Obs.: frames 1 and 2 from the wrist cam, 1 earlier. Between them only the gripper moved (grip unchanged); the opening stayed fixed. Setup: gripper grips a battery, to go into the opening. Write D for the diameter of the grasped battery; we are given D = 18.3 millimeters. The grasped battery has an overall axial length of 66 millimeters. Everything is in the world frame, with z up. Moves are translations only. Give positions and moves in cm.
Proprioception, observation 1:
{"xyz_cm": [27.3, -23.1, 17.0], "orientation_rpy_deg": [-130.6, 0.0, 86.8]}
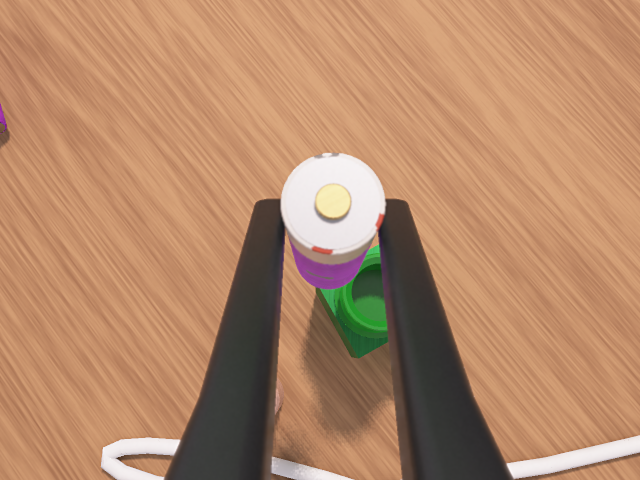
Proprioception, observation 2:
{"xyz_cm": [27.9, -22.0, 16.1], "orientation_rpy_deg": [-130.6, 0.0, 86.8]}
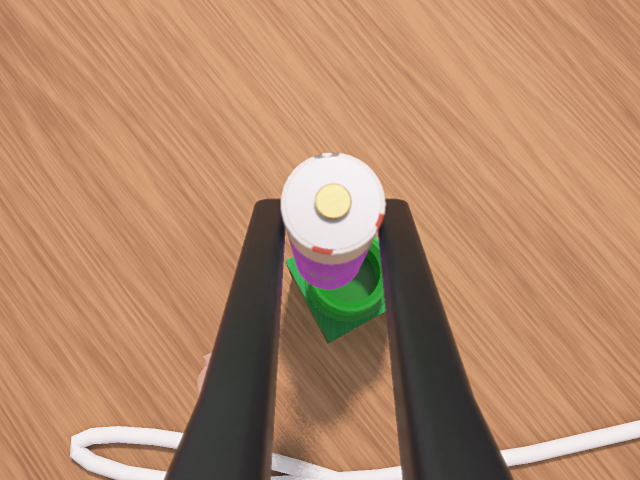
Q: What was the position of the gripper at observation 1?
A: [27.3, -23.1, 17.0]
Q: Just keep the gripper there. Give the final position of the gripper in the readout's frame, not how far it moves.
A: [27.9, -22.0, 16.1]
